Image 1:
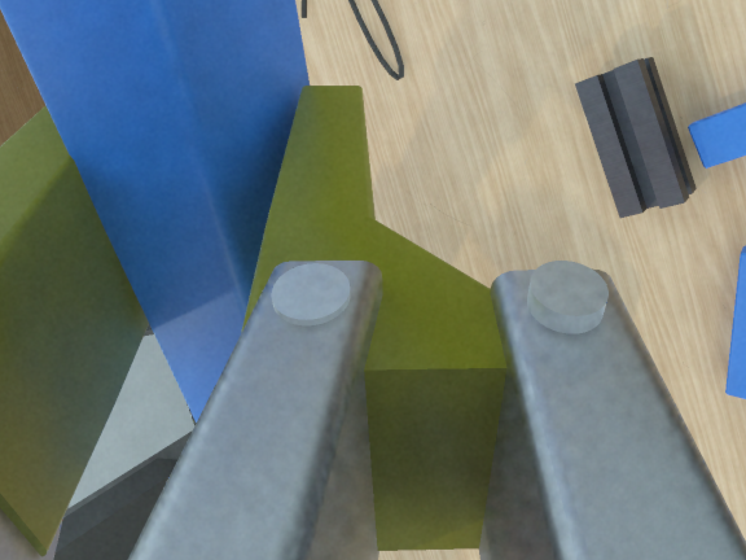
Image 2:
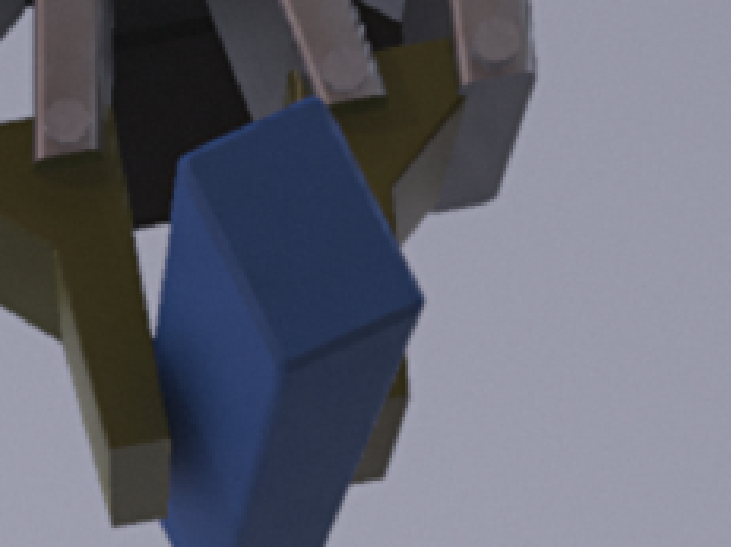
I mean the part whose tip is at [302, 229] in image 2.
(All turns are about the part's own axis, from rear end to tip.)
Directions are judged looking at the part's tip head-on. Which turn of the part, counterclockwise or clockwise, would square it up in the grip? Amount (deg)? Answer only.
clockwise, 16°

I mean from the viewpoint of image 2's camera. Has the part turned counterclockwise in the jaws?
yes

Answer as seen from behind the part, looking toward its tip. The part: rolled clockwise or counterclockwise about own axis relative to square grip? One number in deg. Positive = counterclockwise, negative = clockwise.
-16
